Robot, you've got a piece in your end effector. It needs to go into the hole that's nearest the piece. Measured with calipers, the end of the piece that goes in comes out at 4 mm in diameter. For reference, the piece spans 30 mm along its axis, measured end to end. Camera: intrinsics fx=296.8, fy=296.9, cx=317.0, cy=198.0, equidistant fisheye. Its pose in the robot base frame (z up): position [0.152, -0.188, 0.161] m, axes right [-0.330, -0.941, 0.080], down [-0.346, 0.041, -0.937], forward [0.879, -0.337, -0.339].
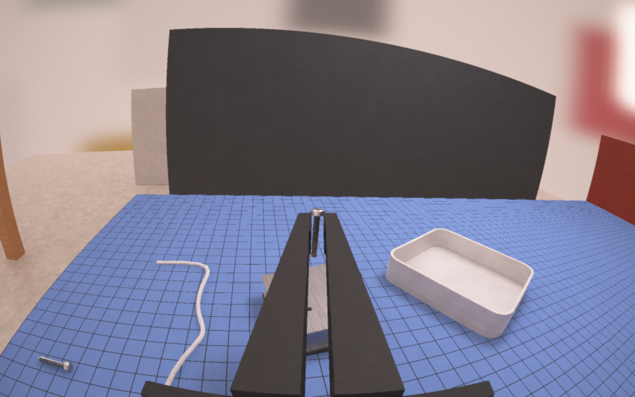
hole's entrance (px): [309, 309]
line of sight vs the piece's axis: 71 degrees
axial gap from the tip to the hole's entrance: 44.5 mm
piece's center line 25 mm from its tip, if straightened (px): [313, 220]
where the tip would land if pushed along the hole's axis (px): [314, 309]
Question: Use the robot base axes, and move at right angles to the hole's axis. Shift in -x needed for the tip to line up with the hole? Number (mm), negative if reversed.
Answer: -2.0
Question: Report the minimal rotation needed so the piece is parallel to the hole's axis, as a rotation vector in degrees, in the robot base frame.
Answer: [-9, -11, 1]
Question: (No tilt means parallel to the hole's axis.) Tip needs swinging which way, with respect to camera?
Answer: Away from the camera.
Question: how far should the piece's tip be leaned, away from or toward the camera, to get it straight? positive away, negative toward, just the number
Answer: +14°
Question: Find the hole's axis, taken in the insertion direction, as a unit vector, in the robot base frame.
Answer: [0.00, -0.08, -1.00]
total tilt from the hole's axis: 15 degrees
